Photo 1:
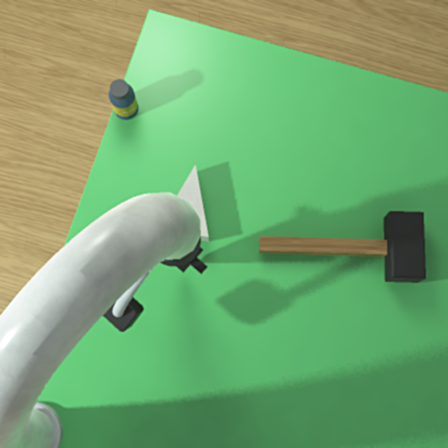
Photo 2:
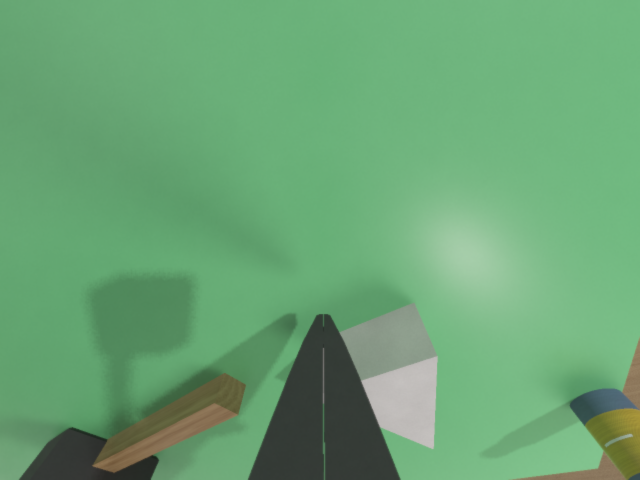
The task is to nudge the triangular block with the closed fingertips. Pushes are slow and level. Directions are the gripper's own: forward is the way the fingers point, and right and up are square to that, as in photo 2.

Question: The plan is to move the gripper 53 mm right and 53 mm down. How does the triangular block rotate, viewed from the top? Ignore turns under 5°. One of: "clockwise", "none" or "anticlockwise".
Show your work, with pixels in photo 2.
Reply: The push goes from [323, 318] to [409, 377].
In photo 2, it goes mostly right.
The center of mass is at [387, 377]. Projected to the push's height, it's at [389, 385].
The push's line passes above the center of mass.
Pushing right, above the center of mass, turns it clockwise.
Answer: clockwise

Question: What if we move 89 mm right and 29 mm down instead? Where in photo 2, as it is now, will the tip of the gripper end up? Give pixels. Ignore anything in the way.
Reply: [478, 353]

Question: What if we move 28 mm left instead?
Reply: [269, 318]

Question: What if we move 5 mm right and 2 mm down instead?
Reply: [332, 321]
